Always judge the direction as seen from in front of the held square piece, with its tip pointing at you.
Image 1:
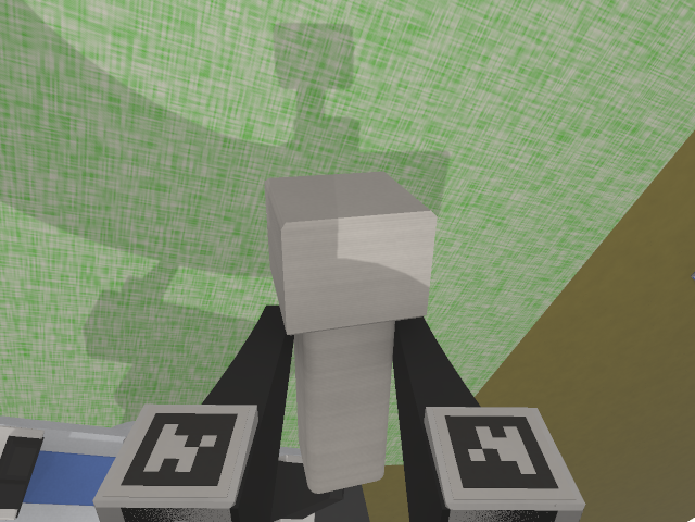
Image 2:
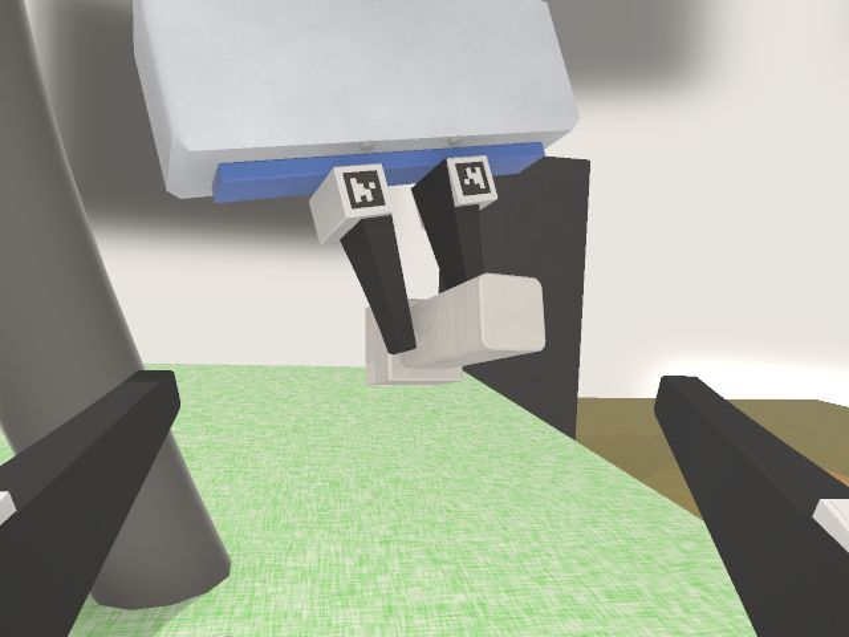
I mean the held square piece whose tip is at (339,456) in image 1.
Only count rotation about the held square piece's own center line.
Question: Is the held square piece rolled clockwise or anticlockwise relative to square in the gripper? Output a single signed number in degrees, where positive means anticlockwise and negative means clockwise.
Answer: -14.6
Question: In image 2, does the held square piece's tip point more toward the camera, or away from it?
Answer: Toward
